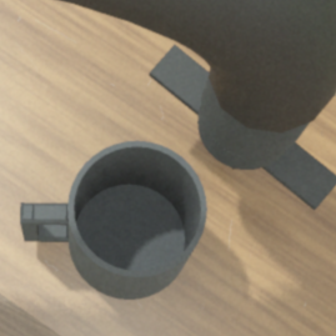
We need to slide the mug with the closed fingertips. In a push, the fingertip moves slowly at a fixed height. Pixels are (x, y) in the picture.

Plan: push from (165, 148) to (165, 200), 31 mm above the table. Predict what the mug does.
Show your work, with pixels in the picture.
In the picture, it goes mostly down.
The center of mass is at (122, 227).
The push's line passes right of the center of mass.
Pushing down, right of the center of mass, turns it clockwise.
Answer: It slides, and turns clockwise by about 15° (seen from above).
